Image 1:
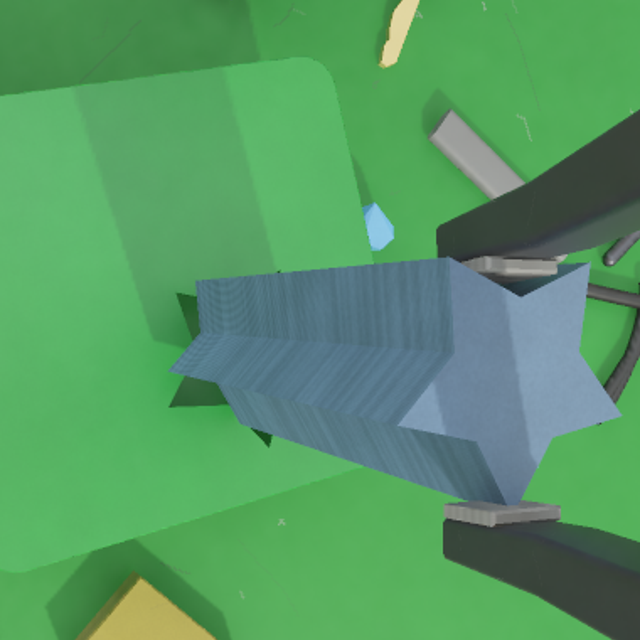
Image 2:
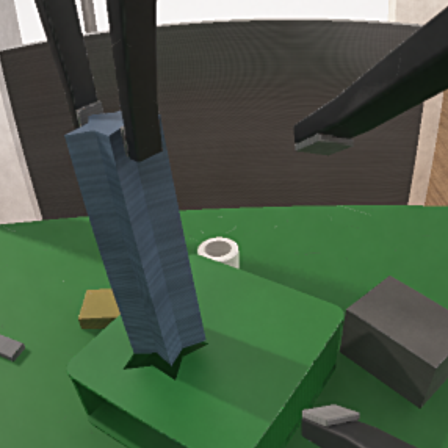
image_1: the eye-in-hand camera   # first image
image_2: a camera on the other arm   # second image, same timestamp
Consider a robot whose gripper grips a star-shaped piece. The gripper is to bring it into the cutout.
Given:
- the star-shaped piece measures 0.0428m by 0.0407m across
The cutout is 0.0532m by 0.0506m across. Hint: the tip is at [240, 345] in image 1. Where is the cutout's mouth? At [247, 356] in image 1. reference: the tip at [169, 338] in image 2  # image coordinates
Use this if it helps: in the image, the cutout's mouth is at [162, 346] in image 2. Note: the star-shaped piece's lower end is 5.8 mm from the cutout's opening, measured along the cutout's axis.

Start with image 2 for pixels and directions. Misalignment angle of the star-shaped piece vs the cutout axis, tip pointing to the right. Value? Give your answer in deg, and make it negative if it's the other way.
3
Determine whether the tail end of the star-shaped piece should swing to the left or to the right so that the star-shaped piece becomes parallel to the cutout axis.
right
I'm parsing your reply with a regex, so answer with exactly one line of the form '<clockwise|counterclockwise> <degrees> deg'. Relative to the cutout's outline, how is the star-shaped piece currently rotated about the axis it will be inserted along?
clockwise 13 deg
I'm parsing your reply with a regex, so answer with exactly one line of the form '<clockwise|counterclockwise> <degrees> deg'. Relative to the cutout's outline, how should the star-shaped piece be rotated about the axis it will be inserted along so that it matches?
counterclockwise 13 deg
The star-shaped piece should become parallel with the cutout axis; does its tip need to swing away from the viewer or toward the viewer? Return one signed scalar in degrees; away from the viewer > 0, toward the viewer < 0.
4
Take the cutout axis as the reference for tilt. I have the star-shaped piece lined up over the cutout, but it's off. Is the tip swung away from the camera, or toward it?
Toward the camera.
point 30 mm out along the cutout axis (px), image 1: [283, 351]
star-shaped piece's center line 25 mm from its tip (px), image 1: [271, 349]
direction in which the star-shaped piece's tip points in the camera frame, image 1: [-0.39, -0.13, 0.91]
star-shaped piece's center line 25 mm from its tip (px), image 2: [160, 306]
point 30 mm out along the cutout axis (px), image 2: [154, 309]
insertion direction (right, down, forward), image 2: [0.05, 0.74, 0.67]
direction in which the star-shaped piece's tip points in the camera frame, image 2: [0.12, 0.77, 0.63]
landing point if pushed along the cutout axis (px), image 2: [170, 345]
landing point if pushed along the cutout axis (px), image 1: [233, 347]
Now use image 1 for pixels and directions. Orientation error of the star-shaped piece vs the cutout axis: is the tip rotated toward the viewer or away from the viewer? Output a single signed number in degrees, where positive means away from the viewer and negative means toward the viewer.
0
